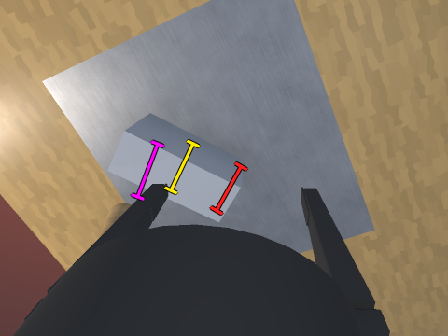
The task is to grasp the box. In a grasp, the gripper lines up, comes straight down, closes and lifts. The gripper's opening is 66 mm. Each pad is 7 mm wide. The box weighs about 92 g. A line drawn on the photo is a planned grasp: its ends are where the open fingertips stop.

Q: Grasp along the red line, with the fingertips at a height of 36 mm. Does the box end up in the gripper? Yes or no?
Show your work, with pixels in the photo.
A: Open fingertips: (216, 210) and (241, 166)
Way in: clear.
The fingers overlap it by 22 mm from their tips.
Width at the pads: 50 mm
Once gripped, the pads press on it head-on.
Weight: about 92 g
Center of mass: (183, 165), 58 mm horizontally from the middle of where it's gripped
The pads can hold that.
Answer: Yes
